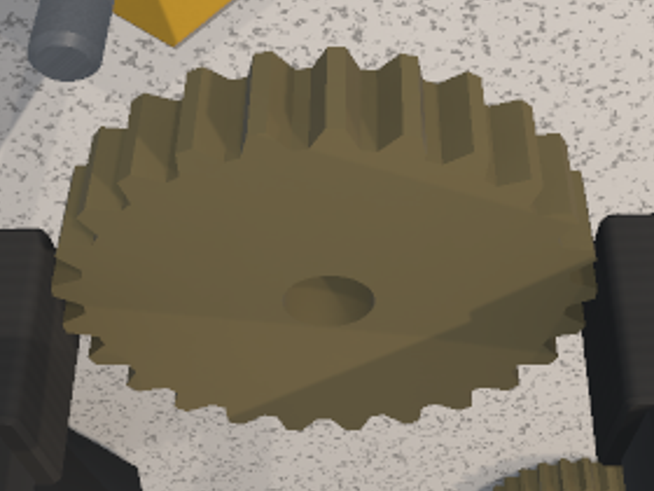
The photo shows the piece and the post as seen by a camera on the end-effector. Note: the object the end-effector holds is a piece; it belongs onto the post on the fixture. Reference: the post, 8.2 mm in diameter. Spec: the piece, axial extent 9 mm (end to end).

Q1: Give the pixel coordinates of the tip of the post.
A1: (62, 63)
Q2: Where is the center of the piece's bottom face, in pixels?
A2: (330, 221)
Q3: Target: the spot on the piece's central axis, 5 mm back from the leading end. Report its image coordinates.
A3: (329, 265)
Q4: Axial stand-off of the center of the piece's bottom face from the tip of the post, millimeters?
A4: 20.3 mm
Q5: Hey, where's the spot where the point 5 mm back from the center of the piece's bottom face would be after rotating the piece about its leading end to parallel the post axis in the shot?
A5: (329, 265)
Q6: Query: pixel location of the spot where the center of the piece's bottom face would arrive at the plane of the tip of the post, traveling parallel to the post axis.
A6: (332, 68)
